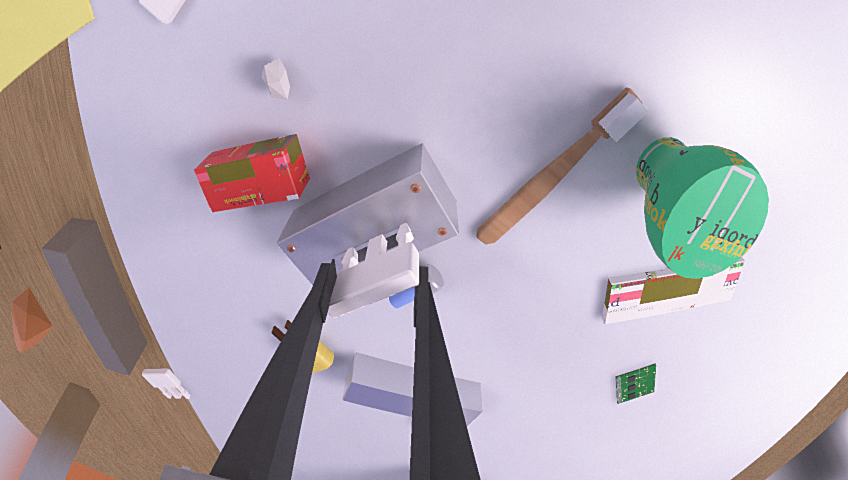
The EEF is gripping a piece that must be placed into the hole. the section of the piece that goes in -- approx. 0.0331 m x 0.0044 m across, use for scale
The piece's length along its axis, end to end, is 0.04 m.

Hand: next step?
Swing the piece's rear end 5 degrees away from the camera, pivoting on its leading end. Shift the piece 1.0 mm left and 7.7 mm away from the camera. Then push it straight in.
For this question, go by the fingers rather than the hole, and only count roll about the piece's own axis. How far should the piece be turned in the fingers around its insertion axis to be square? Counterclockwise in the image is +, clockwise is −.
-28°
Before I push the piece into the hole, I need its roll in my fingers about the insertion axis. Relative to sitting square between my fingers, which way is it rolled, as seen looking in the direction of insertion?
Counterclockwise
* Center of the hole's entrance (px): [374, 249]
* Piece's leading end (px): [378, 240]
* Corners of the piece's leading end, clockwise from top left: [346, 249], [406, 222], [411, 230], [352, 257]
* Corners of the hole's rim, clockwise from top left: [339, 258], [404, 229], [410, 239], [346, 267]
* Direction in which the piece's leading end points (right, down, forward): [-0.01, -0.51, 0.86]
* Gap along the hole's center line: 2.9 mm
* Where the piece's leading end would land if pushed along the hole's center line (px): [379, 236]
